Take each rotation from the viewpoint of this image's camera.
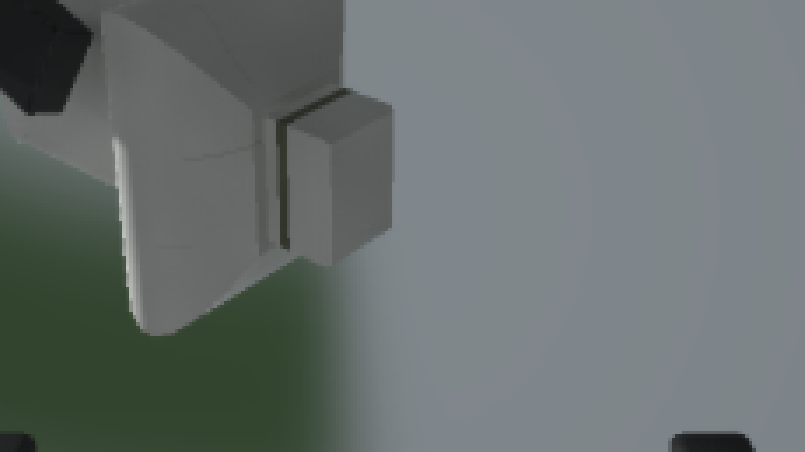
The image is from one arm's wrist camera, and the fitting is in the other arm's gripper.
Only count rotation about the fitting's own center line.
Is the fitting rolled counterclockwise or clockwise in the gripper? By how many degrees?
Counterclockwise, 20 deg
